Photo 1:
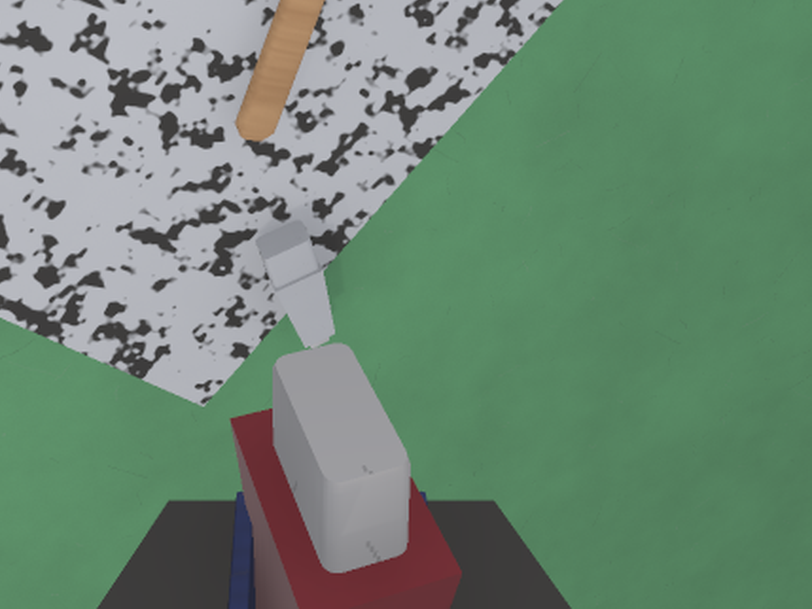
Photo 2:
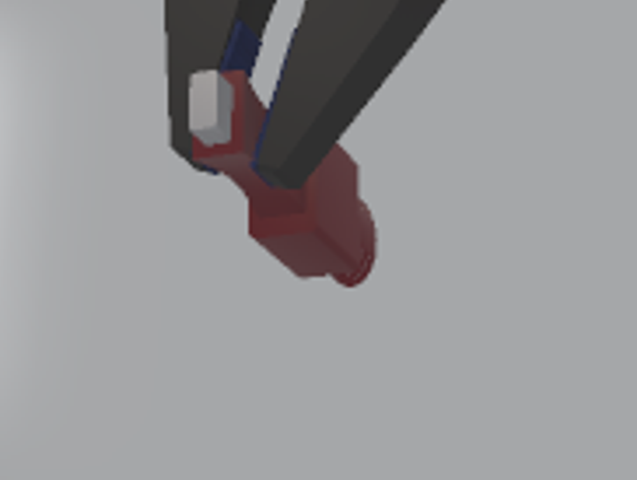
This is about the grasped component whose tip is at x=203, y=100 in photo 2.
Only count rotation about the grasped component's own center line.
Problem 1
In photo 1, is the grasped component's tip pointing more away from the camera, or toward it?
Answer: toward

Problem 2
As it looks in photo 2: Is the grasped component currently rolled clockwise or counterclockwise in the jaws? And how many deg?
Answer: counterclockwise, 18.8 degrees
